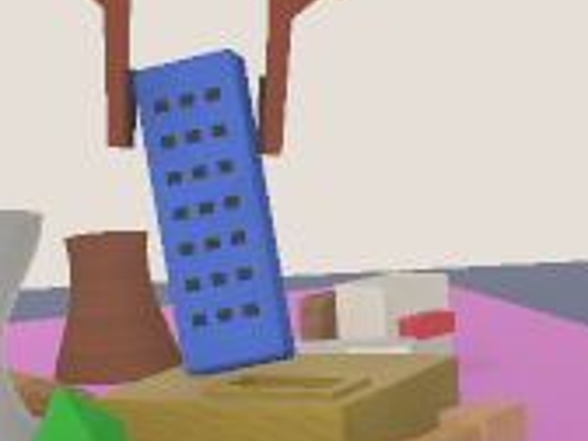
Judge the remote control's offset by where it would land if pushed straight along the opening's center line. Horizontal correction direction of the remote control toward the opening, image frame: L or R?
R
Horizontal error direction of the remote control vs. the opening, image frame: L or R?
L
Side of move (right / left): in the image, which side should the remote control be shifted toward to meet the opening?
Right
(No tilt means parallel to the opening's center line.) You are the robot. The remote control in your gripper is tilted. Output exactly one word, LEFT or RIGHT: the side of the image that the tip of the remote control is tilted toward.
RIGHT
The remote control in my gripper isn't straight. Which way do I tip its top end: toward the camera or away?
Toward the camera.
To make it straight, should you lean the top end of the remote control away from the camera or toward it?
toward
